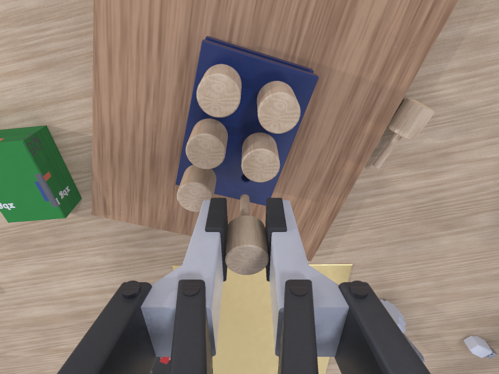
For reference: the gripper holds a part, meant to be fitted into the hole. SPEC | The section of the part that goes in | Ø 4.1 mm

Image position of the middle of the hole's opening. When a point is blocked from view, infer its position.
(246, 178)

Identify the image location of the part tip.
(244, 198)

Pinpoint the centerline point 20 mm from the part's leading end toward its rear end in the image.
(245, 228)

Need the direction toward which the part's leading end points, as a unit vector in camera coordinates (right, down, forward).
[-0.04, -0.55, 0.83]

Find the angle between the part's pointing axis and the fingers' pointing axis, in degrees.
2

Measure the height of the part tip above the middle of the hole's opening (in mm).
17.6

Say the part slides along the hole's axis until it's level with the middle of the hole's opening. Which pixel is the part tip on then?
(245, 177)

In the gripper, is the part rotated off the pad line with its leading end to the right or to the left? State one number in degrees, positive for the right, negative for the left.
-2

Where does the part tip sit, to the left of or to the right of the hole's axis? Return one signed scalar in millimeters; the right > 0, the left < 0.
-0.5

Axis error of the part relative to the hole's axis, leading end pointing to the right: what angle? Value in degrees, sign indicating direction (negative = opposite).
-2

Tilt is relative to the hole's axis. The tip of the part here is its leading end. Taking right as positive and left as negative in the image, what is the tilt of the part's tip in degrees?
-2°
